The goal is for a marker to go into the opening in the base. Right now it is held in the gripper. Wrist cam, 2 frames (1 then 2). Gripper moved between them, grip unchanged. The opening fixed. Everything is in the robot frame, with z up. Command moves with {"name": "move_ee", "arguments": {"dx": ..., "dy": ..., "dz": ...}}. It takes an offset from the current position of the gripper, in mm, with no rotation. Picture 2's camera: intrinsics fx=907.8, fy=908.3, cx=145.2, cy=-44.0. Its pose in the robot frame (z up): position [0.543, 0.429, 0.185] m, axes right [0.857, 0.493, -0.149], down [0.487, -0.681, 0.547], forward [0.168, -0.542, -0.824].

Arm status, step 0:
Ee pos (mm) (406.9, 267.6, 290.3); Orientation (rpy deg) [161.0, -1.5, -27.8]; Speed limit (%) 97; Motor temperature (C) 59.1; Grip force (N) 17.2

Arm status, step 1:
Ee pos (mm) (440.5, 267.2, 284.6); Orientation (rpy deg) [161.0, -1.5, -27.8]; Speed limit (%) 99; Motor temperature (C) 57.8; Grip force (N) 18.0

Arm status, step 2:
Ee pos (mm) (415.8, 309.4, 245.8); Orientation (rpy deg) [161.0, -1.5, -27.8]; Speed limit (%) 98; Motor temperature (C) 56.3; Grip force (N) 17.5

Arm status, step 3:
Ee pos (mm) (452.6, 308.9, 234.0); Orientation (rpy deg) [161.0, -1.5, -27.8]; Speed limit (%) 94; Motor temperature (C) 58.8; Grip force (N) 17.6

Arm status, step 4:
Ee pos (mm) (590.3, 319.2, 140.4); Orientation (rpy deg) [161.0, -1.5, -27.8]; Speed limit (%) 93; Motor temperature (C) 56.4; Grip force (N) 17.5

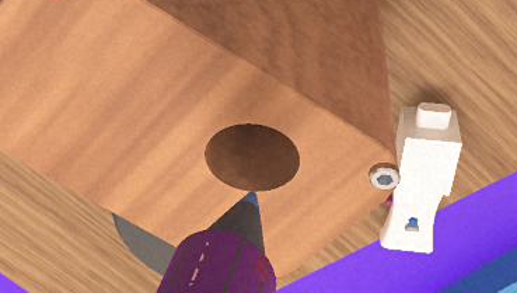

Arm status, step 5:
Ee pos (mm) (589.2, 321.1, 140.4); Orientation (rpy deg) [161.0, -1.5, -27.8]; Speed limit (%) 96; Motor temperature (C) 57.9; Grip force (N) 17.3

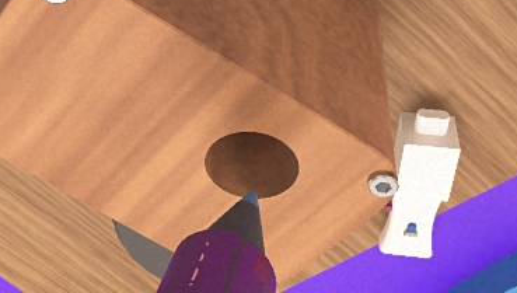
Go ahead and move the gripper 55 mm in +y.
{"name": "move_ee", "arguments": {"dx": 0.0, "dy": 55.0, "dz": 0.0}}
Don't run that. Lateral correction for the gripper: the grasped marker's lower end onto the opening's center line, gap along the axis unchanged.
{"name": "move_ee", "arguments": {"dx": 0.3, "dy": -1.7, "dz": 0.0}}
